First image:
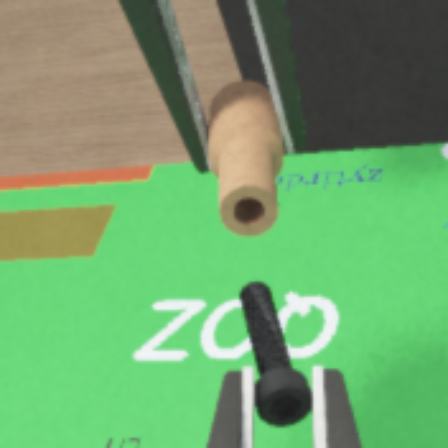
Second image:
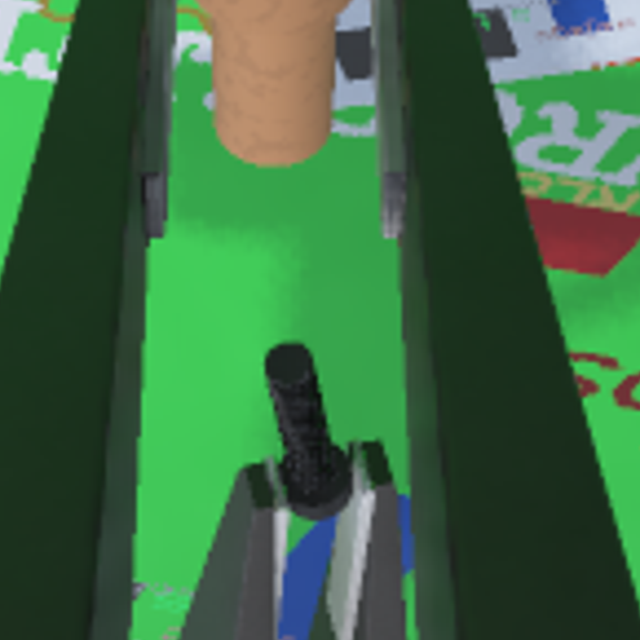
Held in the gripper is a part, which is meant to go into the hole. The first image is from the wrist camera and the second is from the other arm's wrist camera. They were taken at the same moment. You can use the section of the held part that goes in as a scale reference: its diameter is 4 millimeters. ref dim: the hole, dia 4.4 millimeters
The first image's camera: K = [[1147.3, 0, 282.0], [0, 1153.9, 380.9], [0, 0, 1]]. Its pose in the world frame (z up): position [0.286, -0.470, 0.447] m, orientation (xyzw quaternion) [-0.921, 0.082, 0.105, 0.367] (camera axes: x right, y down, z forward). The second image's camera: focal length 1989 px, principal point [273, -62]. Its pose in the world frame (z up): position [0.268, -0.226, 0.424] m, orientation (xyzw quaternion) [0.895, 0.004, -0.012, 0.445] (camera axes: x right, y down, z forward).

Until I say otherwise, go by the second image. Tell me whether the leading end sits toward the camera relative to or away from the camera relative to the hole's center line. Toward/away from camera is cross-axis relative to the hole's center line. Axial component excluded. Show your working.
The second image: leading end at [288, 362], hole at [273, 118]
The first image: leading end at [254, 293], hole at [249, 211]
Let g be the gap along the axis, d the offset away from the second image's camera, and s the offset to the right in the second image
s ≈ 1.1 mm
In the second image it looks 18.6 mm out along the axis: 0.62 g - 0.78 d + 0.01 s = 18.6
In the first image it looks 9.7 mm out along the axis: 0.52 g + 0.83 d - 0.19 s = 9.7
Solving: g = 25.2 mm, d = -3.8 mm
=> Toward
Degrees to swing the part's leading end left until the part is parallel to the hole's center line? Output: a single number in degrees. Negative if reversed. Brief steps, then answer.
Leading end at [288, 362]
20 mm back along its center line: [316, 483]
If it were straight, that would be at [287, 490]
The difference has a component of 29.5 px right
At about 11.9 px/mm, that's 29.5 / 11.9 = 2.5 mm
Its rear end leans asin(2.5 / 20) = 7° that way, so its leading end points left
=> -7
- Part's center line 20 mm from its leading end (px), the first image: [283, 401]
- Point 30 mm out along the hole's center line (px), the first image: [254, 344]
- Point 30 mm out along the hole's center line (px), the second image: [273, 354]
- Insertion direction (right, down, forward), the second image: [0.00, -0.69, -0.72]
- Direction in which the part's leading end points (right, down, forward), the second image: [-0.12, -0.66, -0.74]
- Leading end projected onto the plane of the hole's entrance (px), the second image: [290, 162]
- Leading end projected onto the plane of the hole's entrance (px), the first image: [250, 186]
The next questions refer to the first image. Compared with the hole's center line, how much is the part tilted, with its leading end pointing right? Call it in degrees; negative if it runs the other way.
-7
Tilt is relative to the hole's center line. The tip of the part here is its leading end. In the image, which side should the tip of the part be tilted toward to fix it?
Right
